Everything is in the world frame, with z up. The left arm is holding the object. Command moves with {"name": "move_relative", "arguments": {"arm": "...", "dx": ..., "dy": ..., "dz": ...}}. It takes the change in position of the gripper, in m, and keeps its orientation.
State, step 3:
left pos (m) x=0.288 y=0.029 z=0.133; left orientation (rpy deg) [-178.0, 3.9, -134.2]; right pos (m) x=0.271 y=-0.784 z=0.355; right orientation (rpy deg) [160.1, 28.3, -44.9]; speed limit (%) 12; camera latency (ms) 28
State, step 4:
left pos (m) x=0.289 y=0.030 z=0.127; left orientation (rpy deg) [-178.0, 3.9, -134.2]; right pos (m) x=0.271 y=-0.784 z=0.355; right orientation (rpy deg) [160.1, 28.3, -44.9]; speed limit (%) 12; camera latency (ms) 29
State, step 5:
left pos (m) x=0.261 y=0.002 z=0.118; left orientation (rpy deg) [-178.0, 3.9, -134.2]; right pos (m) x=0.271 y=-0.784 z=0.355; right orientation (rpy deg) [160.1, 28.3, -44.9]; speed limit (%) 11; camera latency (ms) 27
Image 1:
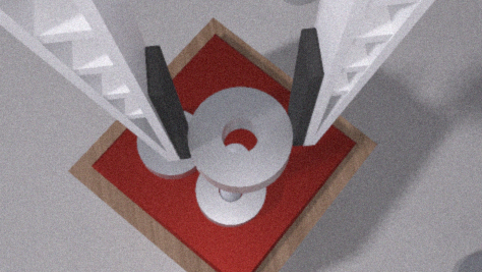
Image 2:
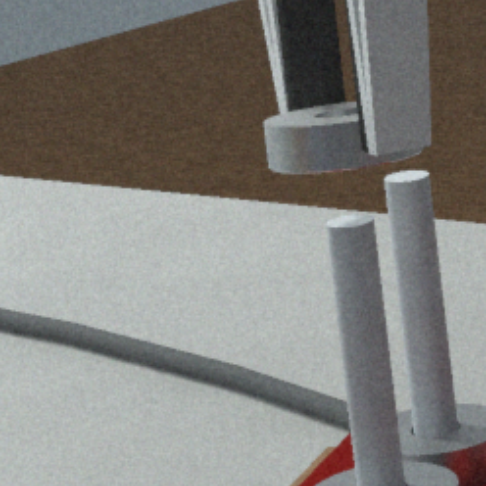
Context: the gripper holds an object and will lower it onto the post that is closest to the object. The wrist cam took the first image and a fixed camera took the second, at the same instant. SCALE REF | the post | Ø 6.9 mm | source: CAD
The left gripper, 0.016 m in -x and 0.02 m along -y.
{"name": "move_relative", "arguments": {"arm": "left", "dx": -0.016, "dy": -0.020, "dz": 0.000}}
